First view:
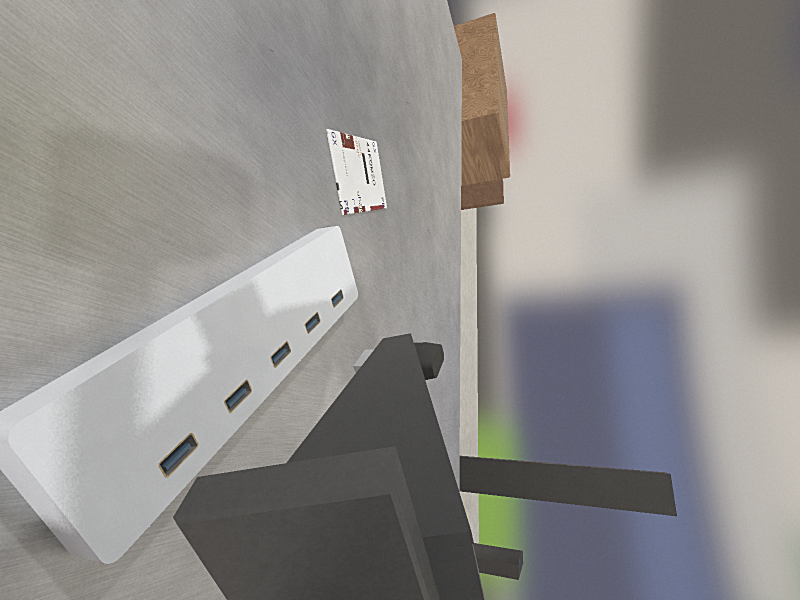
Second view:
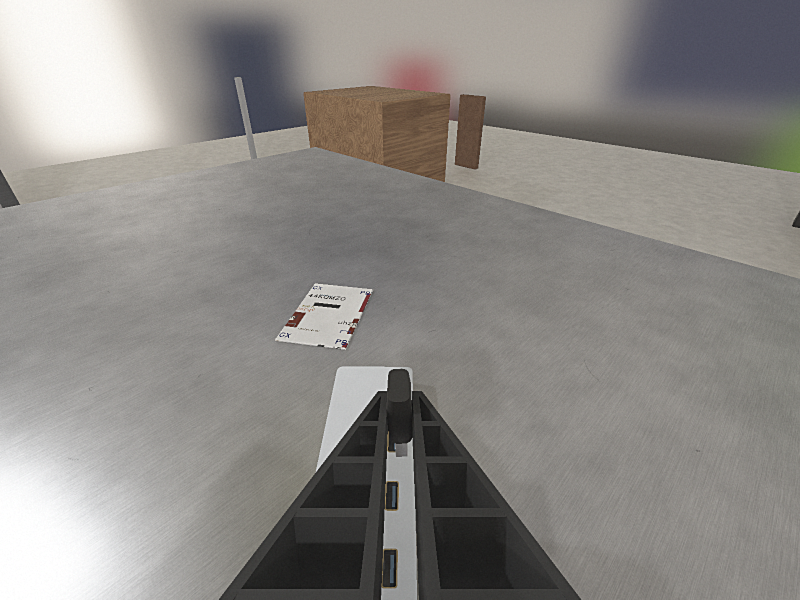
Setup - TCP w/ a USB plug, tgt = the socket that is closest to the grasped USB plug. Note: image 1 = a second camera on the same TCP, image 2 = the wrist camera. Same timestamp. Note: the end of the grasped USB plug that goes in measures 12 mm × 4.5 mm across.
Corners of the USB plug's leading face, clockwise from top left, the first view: (364, 349), (367, 358), (355, 375), (352, 366)
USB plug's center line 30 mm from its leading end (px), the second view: (398, 391)
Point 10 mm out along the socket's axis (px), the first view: (300, 353)
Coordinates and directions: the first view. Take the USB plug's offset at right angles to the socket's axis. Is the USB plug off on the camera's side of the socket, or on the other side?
the other side
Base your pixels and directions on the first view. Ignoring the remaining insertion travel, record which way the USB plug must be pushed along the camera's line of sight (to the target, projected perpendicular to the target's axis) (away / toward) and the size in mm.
Toward, 2 mm
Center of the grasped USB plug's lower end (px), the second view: (401, 443)
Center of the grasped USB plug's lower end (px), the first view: (360, 362)
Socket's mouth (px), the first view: (281, 354)
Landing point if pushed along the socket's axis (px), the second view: (401, 496)
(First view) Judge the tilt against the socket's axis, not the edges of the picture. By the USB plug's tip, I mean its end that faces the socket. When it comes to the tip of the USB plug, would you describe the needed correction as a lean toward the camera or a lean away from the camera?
Toward
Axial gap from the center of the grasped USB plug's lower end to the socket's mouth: 38 mm
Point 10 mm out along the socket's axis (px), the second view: (391, 482)
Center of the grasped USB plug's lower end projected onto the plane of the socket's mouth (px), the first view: (283, 362)
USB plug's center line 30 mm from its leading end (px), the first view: (429, 360)
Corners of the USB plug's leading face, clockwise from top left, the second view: (395, 430), (407, 430), (407, 457), (395, 457)
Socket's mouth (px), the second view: (391, 495)
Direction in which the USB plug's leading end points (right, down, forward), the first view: [-0.91, 0.08, 0.40]
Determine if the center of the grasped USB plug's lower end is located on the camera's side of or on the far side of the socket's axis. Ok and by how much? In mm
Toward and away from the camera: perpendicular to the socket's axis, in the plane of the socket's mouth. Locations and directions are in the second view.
Camera's side, 1 mm
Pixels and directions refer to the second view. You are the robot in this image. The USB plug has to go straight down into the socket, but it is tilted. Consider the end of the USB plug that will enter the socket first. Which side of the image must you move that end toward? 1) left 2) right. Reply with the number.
1
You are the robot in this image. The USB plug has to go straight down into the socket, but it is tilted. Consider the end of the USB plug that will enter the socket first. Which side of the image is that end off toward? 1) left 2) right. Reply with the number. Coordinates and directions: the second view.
2
